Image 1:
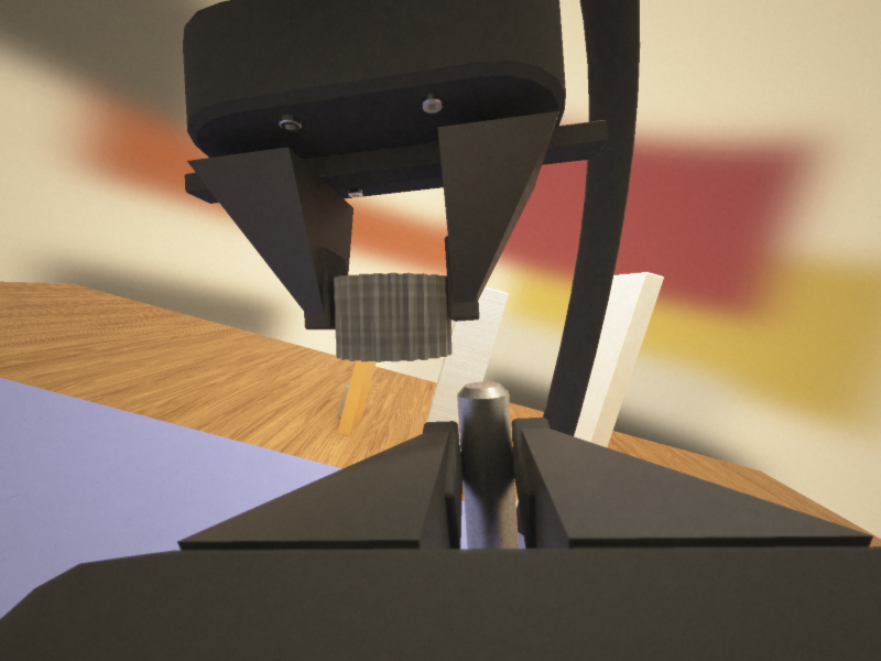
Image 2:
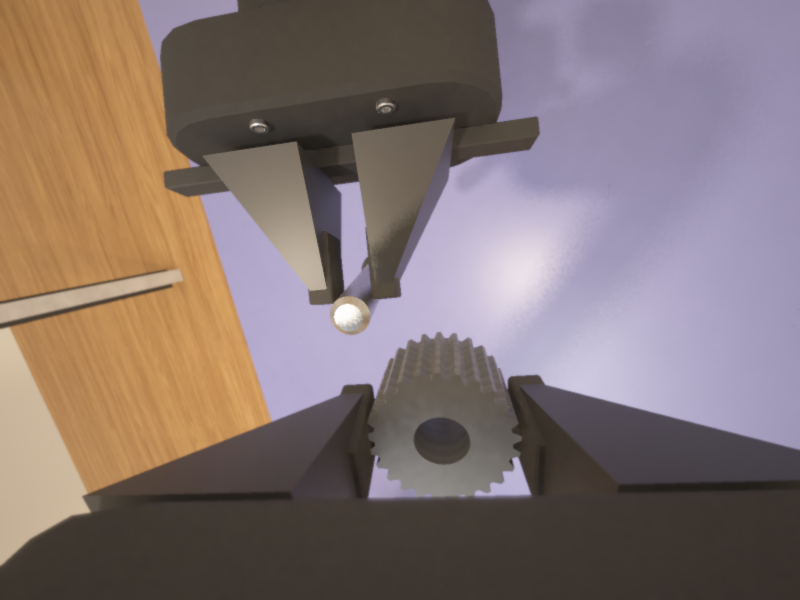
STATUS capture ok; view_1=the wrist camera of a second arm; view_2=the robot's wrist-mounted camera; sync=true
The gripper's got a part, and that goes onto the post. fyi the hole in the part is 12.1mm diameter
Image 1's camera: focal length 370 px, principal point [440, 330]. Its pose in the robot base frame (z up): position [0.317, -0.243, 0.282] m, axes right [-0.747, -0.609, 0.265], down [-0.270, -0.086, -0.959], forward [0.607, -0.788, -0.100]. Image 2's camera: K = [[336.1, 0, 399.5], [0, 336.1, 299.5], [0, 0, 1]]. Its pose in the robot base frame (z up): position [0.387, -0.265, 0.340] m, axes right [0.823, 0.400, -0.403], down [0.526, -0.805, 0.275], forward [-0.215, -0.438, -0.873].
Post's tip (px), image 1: [482, 384]
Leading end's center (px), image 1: [395, 354]
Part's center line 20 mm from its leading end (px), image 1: [393, 285]
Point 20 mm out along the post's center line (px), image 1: [476, 297]
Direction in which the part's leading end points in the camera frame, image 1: [0.01, 1.00, 0.05]
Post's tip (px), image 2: [348, 318]
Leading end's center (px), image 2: [442, 387]
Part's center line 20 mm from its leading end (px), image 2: [441, 436]
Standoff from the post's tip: 6.2 mm
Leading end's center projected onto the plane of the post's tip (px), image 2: [441, 376]
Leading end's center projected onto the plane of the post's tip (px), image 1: [396, 375]
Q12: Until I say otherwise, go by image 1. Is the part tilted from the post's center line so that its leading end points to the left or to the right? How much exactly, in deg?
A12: Left, 3 degrees
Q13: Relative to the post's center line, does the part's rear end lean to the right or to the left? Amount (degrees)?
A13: Right, 3 degrees
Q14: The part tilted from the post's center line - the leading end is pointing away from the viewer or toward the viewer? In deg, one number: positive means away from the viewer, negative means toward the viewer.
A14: +1
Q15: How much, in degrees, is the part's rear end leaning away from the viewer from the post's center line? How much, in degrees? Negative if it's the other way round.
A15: -1
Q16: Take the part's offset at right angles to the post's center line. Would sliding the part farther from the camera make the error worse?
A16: Yes
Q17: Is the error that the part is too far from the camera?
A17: Yes
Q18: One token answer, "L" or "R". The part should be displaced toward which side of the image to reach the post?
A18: R
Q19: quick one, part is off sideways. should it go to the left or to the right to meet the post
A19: to the right
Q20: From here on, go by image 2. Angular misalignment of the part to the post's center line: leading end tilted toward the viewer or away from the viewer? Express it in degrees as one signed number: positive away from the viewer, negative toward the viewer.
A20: -1
